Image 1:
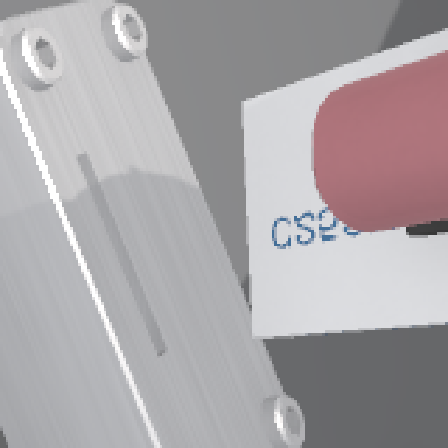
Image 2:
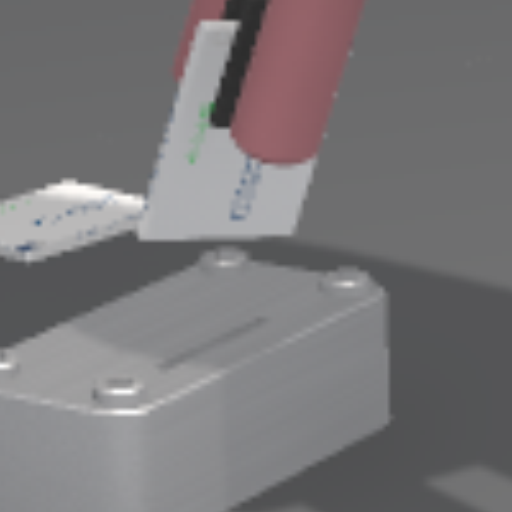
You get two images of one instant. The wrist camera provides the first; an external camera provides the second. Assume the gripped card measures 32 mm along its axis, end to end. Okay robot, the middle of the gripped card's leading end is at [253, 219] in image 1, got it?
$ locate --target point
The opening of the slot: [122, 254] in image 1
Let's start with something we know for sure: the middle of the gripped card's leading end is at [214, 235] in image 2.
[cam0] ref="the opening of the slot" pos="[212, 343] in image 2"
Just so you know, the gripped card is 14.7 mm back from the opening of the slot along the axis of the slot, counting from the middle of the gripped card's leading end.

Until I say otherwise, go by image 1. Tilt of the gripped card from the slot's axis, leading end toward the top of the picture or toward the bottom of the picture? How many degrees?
4° up
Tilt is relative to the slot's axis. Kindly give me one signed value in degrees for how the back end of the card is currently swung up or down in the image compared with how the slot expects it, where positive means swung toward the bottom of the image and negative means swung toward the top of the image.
+4°
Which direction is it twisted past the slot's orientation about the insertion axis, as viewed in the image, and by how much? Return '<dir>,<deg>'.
clockwise,22
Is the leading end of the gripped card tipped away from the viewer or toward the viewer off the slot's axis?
away
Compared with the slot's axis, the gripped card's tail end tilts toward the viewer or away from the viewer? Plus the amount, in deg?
21° toward
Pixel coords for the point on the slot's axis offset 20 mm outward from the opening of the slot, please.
[308, 195]
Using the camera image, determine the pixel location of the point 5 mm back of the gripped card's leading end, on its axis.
[296, 210]
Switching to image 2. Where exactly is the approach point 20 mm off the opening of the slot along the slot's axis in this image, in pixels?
[206, 197]
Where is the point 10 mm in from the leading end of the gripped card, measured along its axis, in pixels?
[234, 169]
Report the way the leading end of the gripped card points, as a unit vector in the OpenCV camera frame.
[-0.27, 0.93, 0.24]
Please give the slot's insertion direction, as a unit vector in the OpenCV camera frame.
[0.04, 1.00, 0.06]
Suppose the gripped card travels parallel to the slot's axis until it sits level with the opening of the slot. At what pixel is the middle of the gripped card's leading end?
[218, 343]
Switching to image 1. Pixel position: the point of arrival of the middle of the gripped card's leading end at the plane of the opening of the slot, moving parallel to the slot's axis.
[121, 260]
